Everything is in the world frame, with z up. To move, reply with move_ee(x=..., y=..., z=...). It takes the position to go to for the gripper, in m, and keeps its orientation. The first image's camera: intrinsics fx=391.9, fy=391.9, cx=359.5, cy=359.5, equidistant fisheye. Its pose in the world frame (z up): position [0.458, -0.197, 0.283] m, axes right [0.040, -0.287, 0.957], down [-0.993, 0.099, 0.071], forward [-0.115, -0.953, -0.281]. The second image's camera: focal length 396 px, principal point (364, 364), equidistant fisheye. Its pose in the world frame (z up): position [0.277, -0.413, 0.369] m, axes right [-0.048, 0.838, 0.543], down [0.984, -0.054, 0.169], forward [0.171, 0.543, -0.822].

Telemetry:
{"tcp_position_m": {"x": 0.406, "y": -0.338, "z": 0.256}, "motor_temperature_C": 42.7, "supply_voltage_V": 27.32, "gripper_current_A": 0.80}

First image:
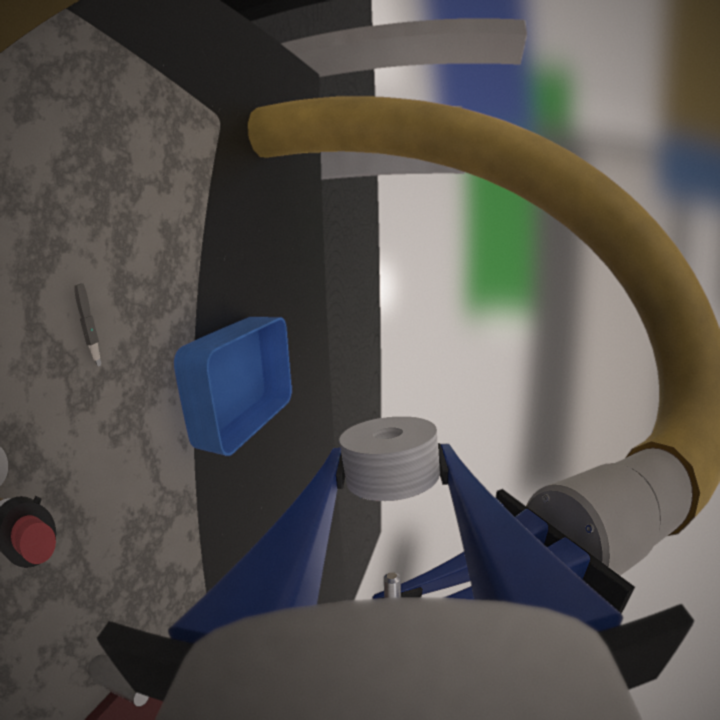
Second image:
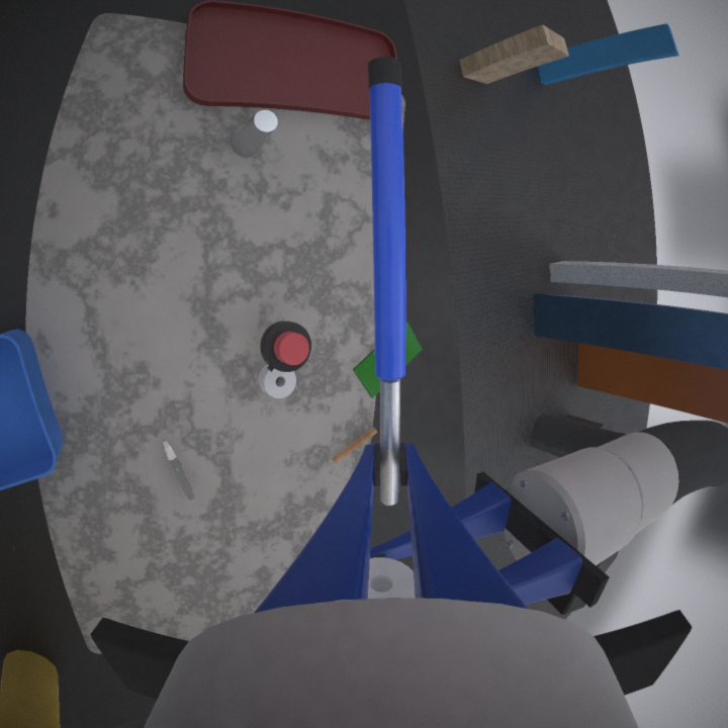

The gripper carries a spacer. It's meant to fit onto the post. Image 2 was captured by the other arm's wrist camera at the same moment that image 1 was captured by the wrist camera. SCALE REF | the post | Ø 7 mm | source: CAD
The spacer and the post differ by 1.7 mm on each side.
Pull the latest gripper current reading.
0.80 A
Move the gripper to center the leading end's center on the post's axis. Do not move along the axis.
move_ee(x=0.405, y=-0.334, z=0.255)
